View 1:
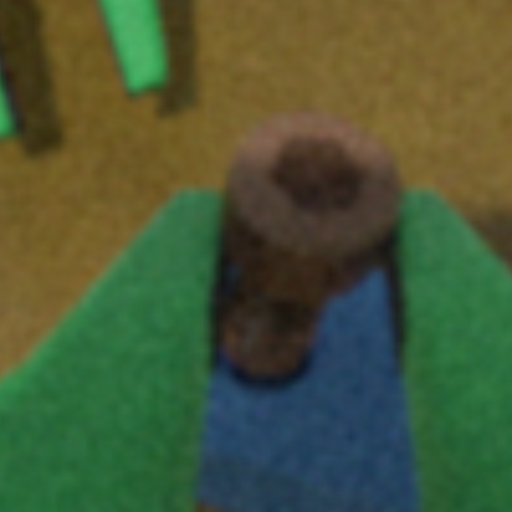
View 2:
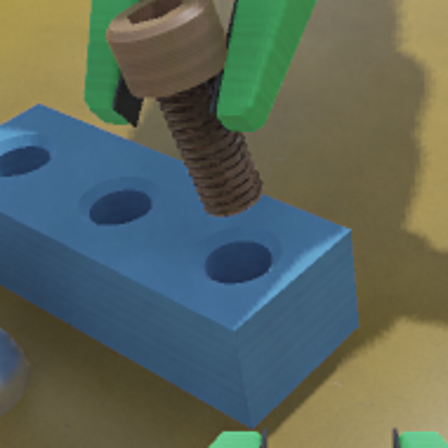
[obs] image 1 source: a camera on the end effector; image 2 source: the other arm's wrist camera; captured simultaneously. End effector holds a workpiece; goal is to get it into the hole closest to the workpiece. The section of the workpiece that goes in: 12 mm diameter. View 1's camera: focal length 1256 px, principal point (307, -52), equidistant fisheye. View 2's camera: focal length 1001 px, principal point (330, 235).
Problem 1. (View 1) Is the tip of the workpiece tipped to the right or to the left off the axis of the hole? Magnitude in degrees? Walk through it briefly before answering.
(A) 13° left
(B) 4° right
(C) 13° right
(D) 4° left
Tip at (264, 336)
30 mm back along its center line: (305, 214)
If it were straight, that would be at (242, 209)
The difference has a component of 61.5 px to the right
At about 9.09 px/mm, that's 61.5 / 9.09 = 6.8 mm
Its top leans asin(6.8 / 30) = 13° that way, so its tip points to the left
=> A
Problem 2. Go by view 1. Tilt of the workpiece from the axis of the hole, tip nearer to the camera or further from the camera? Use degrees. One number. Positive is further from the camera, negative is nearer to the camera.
3
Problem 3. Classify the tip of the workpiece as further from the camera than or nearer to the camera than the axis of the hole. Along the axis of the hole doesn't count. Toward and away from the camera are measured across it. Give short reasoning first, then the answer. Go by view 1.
View 1: tip at (264, 336), hole at (267, 344)
View 2: tip at (234, 199), hole at (236, 254)
Let g be the gap along the axis, d the offset away from view 1's camera, and s the offset to the right in view 1
s ≈ -0.1 mm
In view 1 it looks 1.1 mm out along the axis: 0.47 g + 0.88 d = 1.1
In view 2 it looks 9.9 mm out along the axis: 0.79 g - 0.58 d + 0.19 s = 9.9
Solving: g = 9.7 mm, d = -3.9 mm
=> nearer
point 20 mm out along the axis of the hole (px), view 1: (253, 270)
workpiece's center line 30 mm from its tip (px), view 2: (173, 53)
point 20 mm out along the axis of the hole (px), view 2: (221, 165)
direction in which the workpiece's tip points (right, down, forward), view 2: [0.29, 0.80, 0.52]
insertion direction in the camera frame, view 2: [0.08, 0.79, 0.61]
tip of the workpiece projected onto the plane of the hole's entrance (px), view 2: (241, 241)
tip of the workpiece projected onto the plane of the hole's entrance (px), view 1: (270, 369)
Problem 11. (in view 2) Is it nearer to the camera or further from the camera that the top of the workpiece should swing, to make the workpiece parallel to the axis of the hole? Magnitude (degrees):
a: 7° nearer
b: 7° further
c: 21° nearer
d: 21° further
a
